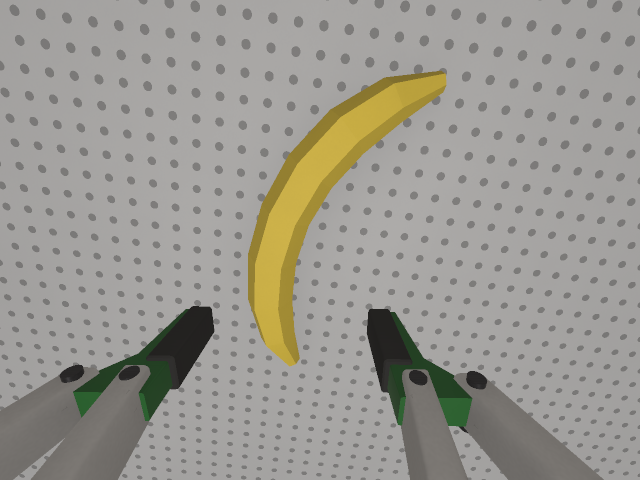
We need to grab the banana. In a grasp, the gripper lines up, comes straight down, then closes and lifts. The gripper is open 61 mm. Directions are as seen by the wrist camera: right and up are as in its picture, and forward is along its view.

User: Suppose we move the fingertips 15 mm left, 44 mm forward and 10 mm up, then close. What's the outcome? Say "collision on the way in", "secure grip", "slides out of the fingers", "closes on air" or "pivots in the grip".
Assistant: secure grip
